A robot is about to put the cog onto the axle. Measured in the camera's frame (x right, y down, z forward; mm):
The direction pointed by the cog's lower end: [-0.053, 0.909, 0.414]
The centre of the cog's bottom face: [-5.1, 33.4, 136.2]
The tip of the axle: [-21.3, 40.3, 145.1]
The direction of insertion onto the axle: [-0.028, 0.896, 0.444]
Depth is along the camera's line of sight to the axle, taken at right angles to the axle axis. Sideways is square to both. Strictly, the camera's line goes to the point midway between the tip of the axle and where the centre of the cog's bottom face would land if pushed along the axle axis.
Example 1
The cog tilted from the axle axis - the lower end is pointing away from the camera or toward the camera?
toward
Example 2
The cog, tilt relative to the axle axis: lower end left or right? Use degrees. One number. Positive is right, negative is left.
-2
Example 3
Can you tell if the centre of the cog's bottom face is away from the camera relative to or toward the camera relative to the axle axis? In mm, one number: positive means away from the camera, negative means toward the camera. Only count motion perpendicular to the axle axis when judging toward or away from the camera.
-6.5
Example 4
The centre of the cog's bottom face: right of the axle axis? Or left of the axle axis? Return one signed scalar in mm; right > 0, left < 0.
15.4
